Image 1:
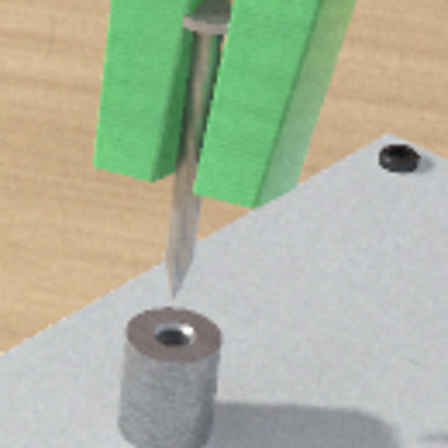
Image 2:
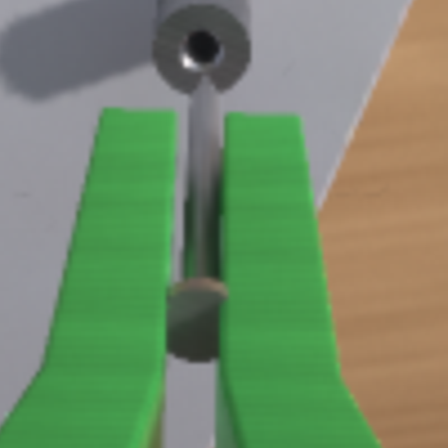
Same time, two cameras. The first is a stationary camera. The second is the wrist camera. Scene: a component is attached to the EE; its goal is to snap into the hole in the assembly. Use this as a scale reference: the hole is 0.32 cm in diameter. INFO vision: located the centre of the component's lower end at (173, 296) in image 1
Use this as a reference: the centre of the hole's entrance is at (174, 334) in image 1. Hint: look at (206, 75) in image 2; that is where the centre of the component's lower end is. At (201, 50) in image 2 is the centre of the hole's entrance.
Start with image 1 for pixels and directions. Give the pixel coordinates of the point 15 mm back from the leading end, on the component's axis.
(192, 154)

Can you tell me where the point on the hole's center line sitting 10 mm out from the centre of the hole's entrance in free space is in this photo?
(183, 246)

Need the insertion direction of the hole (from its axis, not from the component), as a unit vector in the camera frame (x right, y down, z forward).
[0.00, 0.85, 0.53]

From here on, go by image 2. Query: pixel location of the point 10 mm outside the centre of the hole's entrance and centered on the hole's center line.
(199, 106)

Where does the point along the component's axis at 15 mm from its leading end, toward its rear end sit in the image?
(203, 186)

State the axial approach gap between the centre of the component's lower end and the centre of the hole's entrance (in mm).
4.1 mm

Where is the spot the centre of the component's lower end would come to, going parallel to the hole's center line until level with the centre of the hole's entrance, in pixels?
(207, 53)

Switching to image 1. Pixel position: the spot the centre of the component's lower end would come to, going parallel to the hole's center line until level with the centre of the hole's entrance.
(170, 331)

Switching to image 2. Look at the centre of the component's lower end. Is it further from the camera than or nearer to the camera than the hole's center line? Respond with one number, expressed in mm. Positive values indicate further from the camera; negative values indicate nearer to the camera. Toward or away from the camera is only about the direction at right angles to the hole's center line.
0.3

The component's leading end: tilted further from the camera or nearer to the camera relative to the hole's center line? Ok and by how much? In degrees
Nearer, 6°

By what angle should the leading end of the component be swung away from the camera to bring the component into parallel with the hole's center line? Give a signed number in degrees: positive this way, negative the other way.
6

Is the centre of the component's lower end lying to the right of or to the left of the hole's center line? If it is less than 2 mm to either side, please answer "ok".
ok
